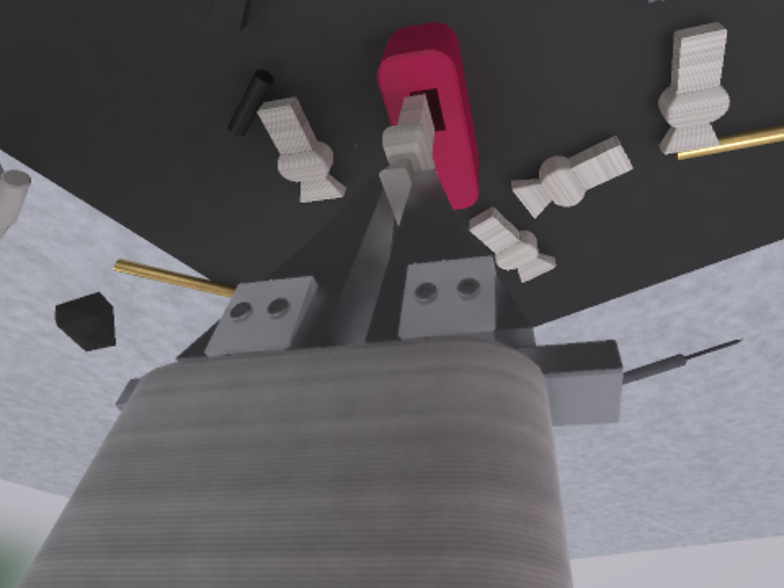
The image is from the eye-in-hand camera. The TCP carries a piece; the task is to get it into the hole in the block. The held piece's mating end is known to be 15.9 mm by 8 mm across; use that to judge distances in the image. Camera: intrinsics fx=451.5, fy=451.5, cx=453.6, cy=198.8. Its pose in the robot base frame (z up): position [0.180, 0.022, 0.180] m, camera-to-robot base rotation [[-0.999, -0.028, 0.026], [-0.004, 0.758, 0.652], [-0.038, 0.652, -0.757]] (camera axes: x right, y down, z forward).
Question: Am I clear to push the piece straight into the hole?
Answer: Not yet. Shift the piece 3 mm right and 1 mm to the near side. Then guide it straight in.
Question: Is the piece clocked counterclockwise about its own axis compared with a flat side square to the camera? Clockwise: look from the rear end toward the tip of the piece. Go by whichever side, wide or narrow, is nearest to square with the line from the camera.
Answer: Yes
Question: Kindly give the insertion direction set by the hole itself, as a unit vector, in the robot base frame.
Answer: [0.00, 0.00, -1.00]
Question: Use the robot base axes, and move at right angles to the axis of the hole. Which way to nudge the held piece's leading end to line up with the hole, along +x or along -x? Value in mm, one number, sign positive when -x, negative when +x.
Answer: 3
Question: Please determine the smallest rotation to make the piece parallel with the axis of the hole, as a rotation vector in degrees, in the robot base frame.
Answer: [-1, 0, 0]
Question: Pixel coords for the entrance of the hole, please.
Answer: [428, 112]
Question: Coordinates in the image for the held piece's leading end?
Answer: [420, 113]
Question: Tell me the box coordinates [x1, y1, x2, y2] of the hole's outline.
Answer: [409, 88, 445, 133]
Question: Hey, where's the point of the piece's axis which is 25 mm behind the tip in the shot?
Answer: [413, 149]
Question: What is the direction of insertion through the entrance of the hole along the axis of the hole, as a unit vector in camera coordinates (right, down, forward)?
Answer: [0.04, -0.65, 0.76]
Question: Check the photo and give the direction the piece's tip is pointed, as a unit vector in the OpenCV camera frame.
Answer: [0.04, -0.64, 0.77]
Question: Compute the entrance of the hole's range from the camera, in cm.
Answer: 17.6 cm
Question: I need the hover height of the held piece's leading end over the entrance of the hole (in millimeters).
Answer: 0
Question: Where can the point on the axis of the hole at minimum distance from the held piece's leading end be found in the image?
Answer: [428, 112]
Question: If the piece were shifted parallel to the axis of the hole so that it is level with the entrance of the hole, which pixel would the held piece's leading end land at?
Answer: [420, 113]
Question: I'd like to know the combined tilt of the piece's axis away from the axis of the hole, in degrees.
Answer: 1.1
